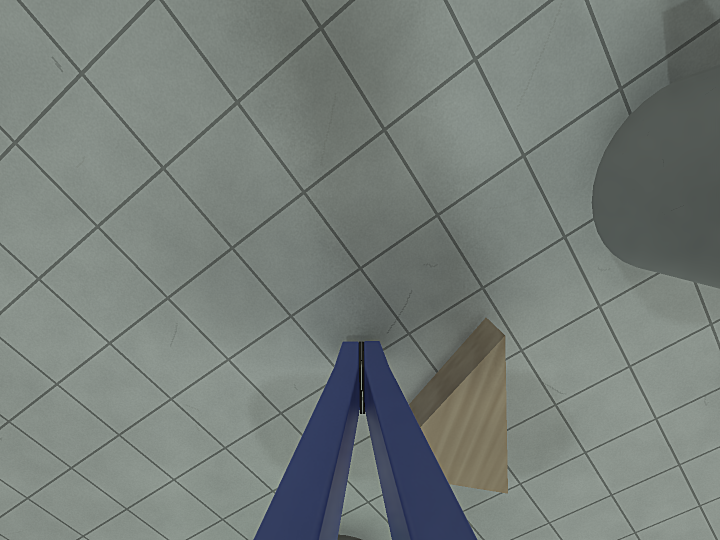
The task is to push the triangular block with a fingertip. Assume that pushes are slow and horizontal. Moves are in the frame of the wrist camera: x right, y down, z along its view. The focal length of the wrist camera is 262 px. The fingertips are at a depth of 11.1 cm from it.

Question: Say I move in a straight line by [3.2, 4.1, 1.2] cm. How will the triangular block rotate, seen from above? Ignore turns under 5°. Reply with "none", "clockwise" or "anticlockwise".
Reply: anticlockwise
